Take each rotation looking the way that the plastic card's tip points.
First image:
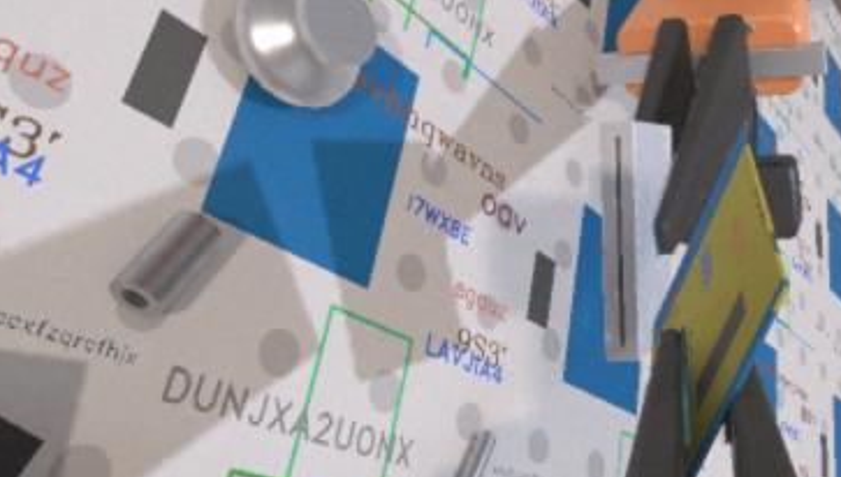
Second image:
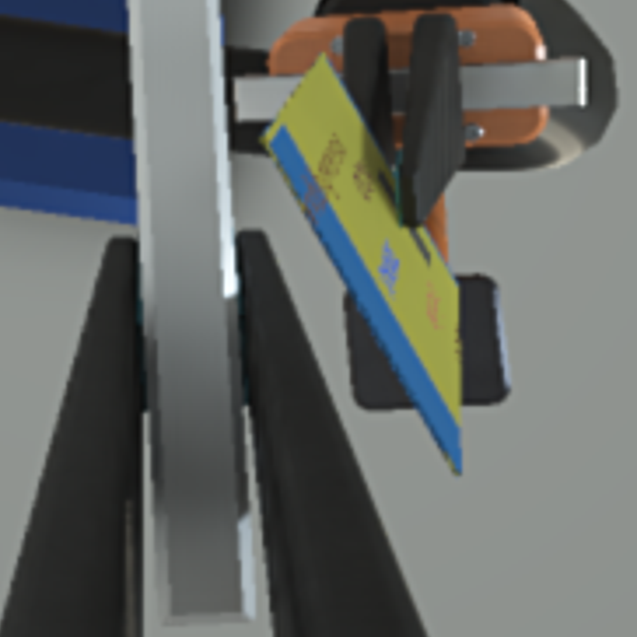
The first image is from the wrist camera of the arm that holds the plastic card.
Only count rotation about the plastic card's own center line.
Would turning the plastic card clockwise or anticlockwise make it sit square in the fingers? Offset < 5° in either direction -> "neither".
Anticlockwise
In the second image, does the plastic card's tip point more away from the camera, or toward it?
Toward
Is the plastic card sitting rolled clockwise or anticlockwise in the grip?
Clockwise
